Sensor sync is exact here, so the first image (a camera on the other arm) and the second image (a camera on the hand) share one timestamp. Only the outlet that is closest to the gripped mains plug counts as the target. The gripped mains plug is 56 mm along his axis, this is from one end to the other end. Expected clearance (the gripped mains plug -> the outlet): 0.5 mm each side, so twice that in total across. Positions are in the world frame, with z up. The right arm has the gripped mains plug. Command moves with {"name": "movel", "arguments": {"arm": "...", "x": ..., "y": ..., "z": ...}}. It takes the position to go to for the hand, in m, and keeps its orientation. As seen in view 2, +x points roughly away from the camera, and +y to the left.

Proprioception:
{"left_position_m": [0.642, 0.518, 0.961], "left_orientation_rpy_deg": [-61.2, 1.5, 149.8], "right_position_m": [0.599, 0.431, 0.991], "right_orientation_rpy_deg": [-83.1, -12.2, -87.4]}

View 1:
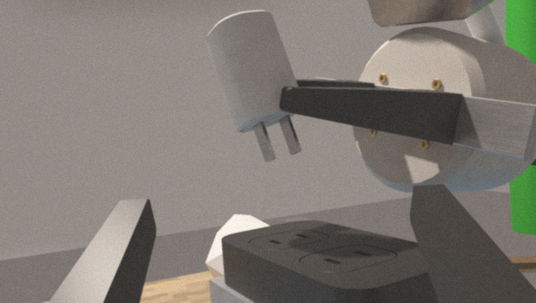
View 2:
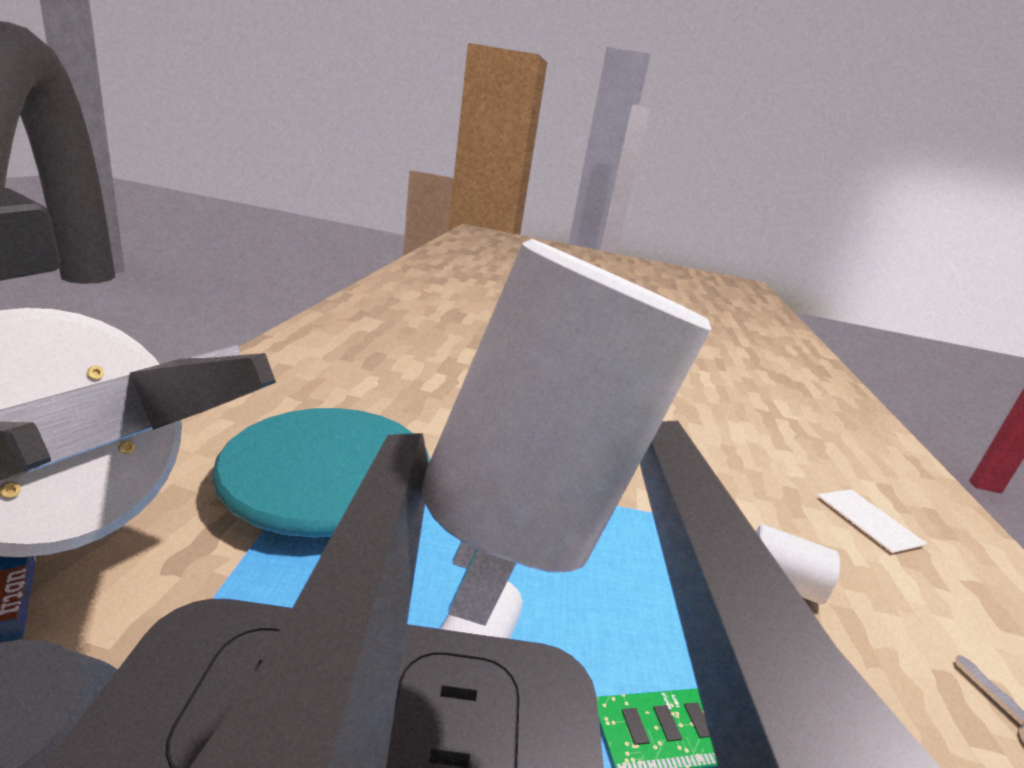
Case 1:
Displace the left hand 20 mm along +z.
{"name": "movel", "arguments": {"arm": "left", "x": 0.642, "y": 0.518, "z": 0.981}}
